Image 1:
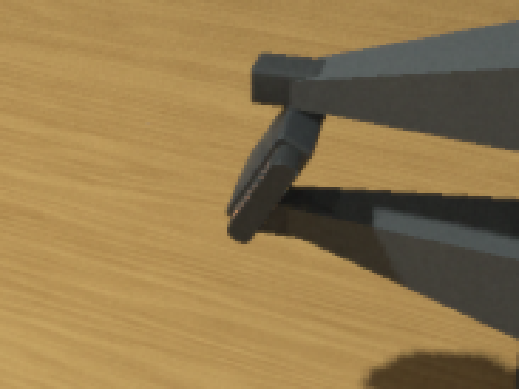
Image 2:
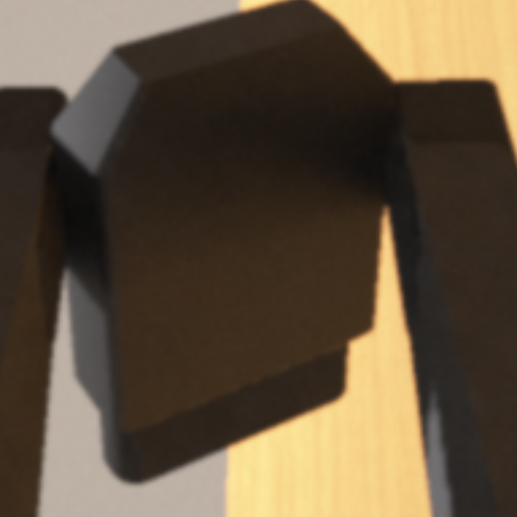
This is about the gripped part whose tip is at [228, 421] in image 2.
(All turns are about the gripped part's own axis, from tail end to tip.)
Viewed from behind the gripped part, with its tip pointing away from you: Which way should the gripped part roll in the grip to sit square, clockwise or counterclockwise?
Clockwise
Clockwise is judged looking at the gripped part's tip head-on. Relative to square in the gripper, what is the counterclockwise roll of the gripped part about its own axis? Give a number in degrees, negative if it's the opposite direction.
-29.7
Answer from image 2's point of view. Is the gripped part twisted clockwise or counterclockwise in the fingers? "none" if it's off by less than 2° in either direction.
Counterclockwise
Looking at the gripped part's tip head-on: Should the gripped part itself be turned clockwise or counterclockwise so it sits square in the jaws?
Counterclockwise
